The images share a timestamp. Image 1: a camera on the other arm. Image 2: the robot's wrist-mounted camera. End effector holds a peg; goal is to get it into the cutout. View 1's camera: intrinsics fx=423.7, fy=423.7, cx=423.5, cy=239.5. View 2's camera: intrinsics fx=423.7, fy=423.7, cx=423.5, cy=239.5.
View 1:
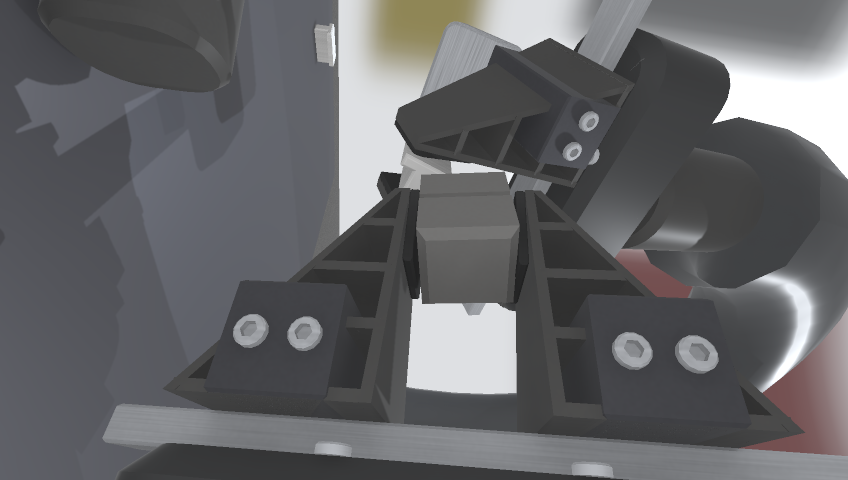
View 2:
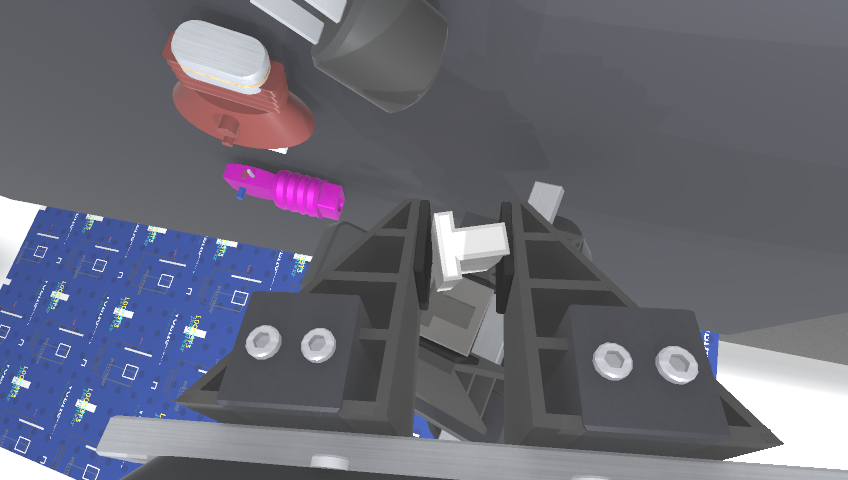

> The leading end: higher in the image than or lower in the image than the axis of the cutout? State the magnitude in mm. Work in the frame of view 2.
higher, 10.7 mm
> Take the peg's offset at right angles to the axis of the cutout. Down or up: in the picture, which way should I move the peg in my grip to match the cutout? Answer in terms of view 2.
down
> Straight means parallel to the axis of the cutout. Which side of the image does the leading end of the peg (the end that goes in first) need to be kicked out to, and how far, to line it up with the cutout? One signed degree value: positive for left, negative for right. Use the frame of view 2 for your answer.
-6°
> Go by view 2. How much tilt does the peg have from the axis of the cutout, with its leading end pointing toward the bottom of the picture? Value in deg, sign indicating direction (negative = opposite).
-1
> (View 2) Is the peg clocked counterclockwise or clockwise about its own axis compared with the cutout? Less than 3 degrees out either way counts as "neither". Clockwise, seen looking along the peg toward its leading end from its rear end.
counterclockwise
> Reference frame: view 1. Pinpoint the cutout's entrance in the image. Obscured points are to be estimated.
(462, 208)
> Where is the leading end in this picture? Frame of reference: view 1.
(417, 187)
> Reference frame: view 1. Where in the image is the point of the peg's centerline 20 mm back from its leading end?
(420, 162)
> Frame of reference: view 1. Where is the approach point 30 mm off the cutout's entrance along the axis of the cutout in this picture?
(458, 156)
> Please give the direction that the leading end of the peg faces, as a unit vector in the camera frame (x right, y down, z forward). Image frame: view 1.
[-0.02, 0.48, -0.88]
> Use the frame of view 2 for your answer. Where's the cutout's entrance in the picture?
(448, 308)
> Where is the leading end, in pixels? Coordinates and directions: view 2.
(458, 262)
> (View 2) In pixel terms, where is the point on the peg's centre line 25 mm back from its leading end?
(471, 244)
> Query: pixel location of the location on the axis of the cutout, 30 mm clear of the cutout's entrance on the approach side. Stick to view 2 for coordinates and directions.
(443, 299)
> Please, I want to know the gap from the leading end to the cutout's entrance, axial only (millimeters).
8.0 mm
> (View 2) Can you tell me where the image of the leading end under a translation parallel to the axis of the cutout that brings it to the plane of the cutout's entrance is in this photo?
(458, 267)
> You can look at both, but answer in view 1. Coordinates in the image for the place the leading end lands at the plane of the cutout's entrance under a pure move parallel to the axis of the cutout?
(415, 203)
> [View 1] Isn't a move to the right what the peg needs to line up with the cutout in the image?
Yes
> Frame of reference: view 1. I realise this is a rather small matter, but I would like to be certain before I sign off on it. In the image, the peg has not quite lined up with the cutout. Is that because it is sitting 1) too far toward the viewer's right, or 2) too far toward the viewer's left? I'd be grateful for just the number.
2
